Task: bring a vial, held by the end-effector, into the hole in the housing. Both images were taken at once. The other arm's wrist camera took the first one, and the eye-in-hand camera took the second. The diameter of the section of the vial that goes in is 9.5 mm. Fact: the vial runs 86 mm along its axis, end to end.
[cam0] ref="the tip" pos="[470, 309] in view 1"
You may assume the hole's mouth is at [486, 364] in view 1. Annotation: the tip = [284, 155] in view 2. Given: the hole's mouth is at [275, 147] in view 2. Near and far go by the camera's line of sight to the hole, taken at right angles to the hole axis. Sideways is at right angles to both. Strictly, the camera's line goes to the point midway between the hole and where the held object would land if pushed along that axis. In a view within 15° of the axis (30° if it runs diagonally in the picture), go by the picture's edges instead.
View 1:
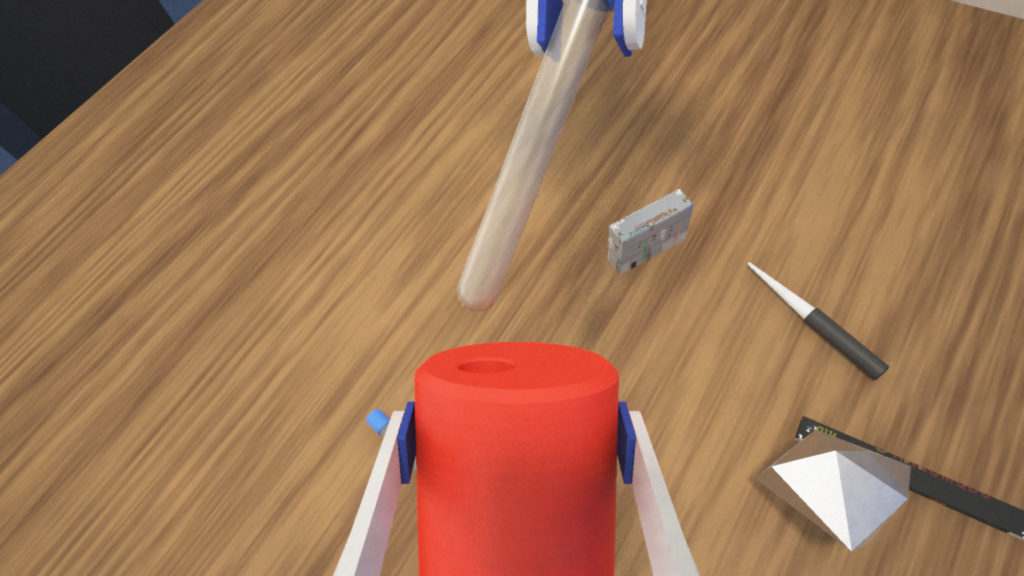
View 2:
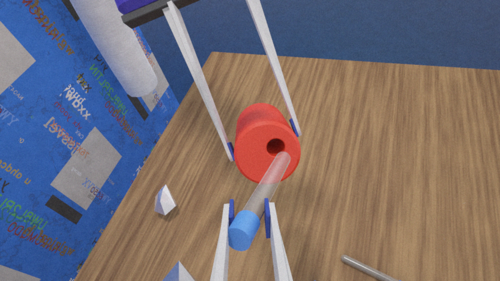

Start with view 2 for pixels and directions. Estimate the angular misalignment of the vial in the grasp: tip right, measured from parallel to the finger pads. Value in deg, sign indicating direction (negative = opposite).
+20
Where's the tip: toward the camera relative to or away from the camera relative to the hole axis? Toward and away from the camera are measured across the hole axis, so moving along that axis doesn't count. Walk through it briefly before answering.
View 2: tip at [284, 155], hole at [275, 147]
View 1: tip at [470, 309], hole at [486, 364]
Let g be the gap along the axis, d the offset away from view 2's camera, and s the offset to the right in view 2
s ≈ 3.7 mm
In view 2 it looks 6.9 mm out along the axis: 0.31 g + 0.95 d - 0.03 s = 6.9
In view 1 it looks 12.7 mm out along the axis: 0.97 g + 0.26 d + 0.01 s = 12.7
Solving: g = 12.1 mm, d = 3.4 mm
=> Away
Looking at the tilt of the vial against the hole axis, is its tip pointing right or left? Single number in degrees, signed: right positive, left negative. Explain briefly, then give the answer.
Tip at [284, 155]
50 mm back along its center line: [262, 195]
If it were straight, that would be at [297, 187]
The difference has a component of 35.6 px left
At about 1.97 px/mm, that's 35.6 / 1.97 = 18.1 mm
Its rear end leans asin(18.1 / 50) = 21° that way, so its tip points right
=> +21
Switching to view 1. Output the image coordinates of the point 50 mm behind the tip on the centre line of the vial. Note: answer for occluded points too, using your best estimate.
[550, 100]
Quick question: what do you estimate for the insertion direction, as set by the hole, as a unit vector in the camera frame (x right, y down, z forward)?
[0.00, 0.99, 0.13]
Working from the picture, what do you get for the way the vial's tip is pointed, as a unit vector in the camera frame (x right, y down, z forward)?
[-0.36, 0.92, 0.15]
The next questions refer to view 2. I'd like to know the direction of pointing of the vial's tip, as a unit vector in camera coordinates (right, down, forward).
[0.32, -0.36, 0.88]
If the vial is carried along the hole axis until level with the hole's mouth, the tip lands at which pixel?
[282, 150]
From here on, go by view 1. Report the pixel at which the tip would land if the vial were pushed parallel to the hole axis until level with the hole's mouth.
[471, 361]
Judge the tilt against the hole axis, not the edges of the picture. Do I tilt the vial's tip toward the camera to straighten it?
Yes.
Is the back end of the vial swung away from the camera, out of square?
No
